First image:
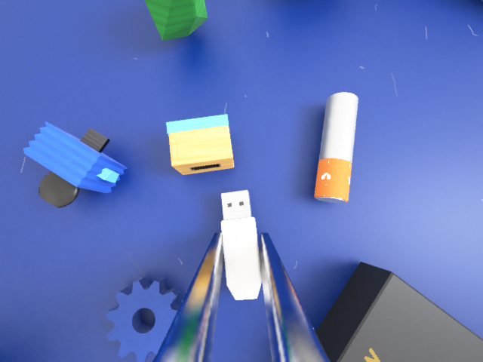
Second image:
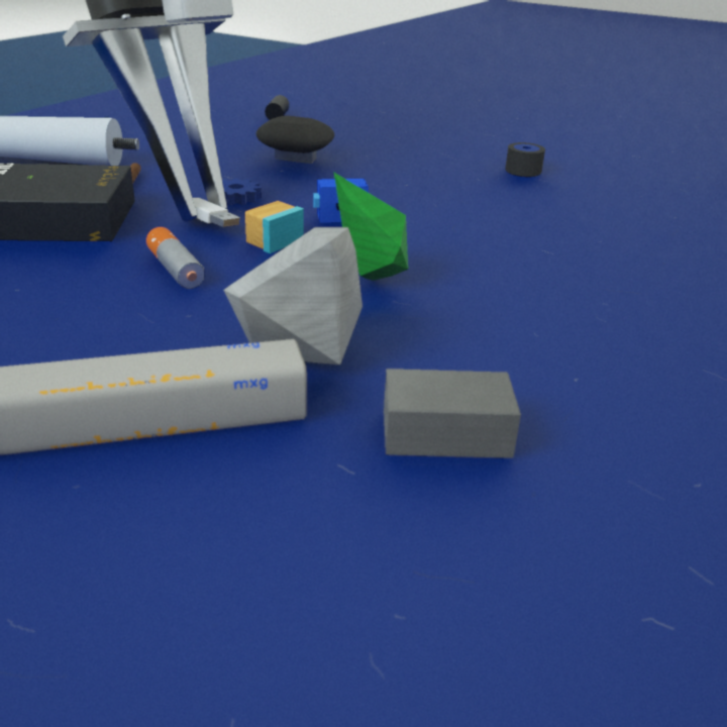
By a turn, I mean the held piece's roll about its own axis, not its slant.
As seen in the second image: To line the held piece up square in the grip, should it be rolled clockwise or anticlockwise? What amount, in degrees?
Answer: 9° anticlockwise
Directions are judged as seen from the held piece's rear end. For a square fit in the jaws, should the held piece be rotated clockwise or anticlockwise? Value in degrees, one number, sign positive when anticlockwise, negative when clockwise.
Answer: -9
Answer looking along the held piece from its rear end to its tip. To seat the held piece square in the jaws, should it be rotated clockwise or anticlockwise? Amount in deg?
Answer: 9° clockwise
